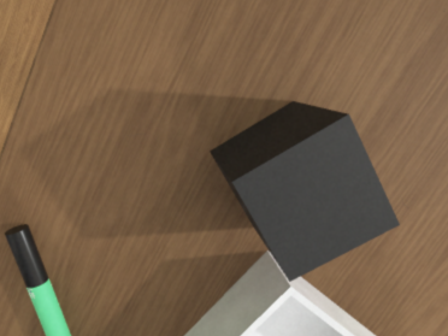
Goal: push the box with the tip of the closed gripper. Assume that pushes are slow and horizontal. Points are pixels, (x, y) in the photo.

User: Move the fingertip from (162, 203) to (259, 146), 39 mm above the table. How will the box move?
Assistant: It slides, and turns clockwise by about 35° (seen from above).
